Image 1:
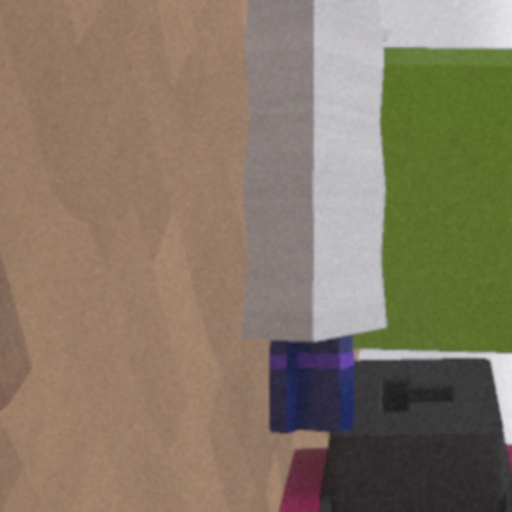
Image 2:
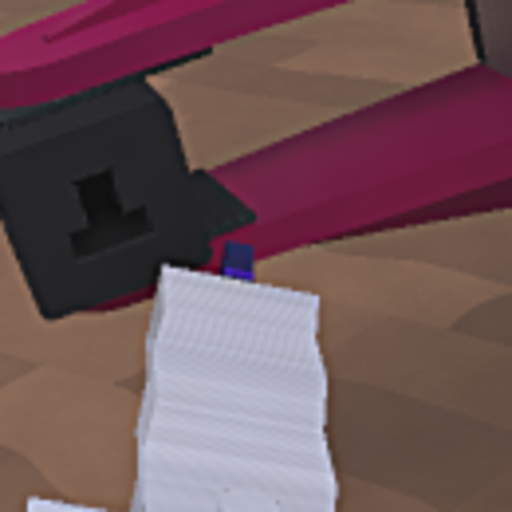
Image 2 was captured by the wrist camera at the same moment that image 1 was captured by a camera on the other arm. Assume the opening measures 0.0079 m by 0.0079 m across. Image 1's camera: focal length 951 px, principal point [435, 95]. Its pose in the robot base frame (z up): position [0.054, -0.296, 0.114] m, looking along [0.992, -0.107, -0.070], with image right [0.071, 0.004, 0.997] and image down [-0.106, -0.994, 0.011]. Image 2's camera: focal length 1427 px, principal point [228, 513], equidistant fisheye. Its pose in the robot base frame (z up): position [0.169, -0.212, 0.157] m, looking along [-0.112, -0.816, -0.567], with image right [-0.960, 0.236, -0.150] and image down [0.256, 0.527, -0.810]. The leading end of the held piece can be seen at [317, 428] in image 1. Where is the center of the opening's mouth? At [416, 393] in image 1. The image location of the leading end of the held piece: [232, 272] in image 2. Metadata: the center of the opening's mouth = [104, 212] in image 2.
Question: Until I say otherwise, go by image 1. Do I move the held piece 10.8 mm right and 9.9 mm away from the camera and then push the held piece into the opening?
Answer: No. Tilt the held piece's tail end 17.7° toward the camera, pivoting on its leading end. Twist it 25.9° counterclockwise, as seen from its tail end. Then make that move, and slide it straight in.
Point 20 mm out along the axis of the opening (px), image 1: [413, 224]
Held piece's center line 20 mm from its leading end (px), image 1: [317, 232]
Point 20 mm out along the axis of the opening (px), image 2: [153, 291]
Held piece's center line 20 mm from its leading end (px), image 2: [231, 375]
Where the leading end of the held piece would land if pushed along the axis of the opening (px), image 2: [228, 266]
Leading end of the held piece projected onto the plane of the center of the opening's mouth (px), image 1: [317, 442]
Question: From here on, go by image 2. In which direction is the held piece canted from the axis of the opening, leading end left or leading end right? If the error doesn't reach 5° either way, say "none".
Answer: Right
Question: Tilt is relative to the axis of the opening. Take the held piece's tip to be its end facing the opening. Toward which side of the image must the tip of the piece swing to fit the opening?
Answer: Left
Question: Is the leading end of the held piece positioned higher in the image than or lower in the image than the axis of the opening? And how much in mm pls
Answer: Lower, 7.4 mm
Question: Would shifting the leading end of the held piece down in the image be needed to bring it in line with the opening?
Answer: No
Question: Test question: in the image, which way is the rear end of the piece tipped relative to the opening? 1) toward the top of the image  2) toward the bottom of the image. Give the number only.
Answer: 2
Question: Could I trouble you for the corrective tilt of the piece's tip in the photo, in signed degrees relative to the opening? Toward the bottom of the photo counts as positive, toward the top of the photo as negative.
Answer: +4.3°
